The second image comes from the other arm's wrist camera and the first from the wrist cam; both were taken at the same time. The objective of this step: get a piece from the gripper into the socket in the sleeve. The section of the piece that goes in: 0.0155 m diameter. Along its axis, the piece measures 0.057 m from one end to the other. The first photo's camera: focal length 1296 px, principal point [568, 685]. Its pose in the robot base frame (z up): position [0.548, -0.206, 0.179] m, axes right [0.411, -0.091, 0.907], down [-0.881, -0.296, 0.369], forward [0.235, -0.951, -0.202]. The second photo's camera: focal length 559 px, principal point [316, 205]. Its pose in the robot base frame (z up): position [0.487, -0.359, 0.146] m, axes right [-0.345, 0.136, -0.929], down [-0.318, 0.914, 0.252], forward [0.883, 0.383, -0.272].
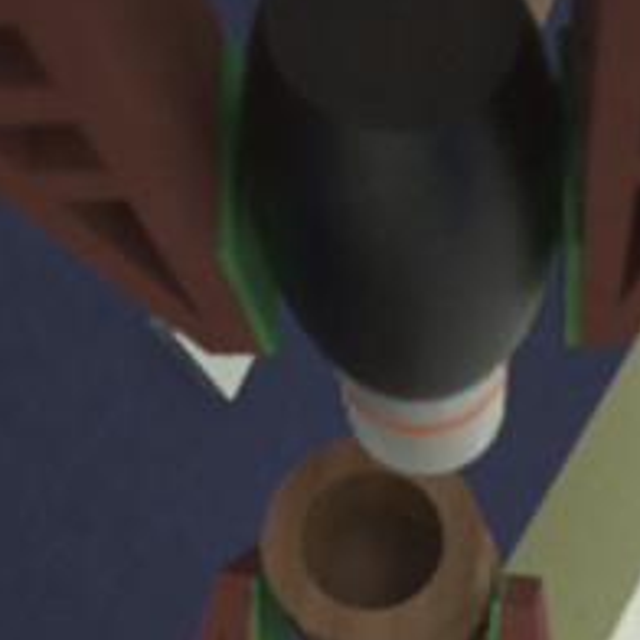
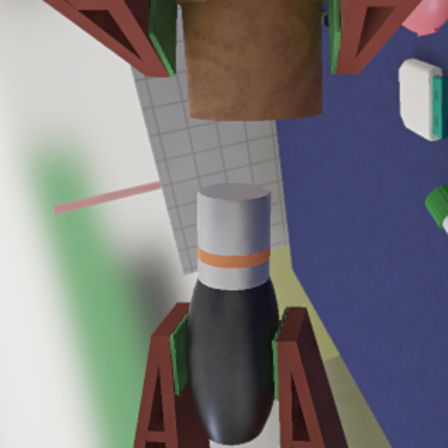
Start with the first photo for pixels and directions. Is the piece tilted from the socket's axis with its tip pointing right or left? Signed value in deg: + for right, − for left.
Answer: -3
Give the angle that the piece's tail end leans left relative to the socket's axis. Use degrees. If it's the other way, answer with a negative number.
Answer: -3
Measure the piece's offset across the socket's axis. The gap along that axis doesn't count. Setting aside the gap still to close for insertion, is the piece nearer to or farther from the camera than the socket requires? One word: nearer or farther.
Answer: farther
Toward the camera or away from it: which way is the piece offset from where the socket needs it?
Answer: Away
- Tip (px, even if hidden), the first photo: [425, 402]
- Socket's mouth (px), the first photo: [372, 539]
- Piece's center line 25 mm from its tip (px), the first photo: [415, 284]
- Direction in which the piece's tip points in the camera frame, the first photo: [-0.08, 0.16, 0.98]
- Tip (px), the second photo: [234, 191]
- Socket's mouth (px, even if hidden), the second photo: [256, 113]
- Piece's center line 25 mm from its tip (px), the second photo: [234, 300]
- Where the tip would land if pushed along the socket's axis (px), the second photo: [230, 109]
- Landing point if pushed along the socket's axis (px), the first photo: [438, 459]
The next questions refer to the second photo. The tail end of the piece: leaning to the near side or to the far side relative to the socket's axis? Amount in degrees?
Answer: 1 degree to the far side
